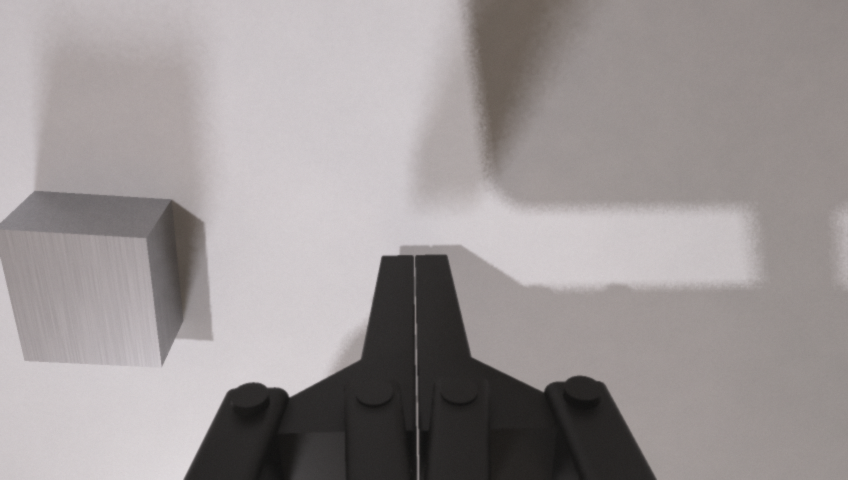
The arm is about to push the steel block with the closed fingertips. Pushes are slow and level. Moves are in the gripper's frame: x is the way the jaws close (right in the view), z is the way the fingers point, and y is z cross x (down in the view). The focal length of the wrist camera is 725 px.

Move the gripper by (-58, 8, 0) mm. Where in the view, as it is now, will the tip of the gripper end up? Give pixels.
(89, 325)

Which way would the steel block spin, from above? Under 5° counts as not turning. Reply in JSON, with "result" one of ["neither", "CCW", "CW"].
{"result": "CW"}

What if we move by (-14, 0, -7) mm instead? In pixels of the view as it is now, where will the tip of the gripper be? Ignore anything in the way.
(328, 305)

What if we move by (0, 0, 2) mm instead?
(414, 274)

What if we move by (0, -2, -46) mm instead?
(418, 476)
